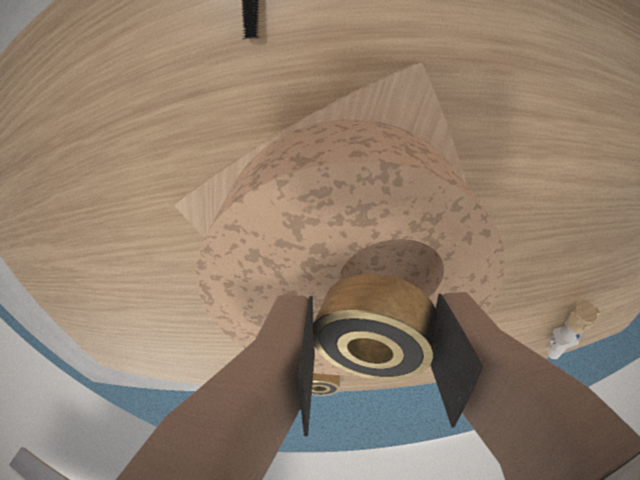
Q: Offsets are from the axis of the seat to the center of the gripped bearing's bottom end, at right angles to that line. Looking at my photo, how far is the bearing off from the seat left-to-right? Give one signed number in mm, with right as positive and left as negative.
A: -6 mm
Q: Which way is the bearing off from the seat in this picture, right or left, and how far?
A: Left, 6 mm
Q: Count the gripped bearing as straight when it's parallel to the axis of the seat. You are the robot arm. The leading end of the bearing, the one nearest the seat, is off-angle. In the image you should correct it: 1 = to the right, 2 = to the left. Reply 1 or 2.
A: 2
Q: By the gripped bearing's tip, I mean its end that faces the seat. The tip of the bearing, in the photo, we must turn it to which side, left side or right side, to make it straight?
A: left
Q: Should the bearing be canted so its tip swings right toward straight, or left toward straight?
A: Left
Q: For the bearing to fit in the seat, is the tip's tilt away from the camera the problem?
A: Yes
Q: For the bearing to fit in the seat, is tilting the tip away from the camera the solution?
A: No
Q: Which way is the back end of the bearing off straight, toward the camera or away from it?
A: Toward the camera, by 5°.
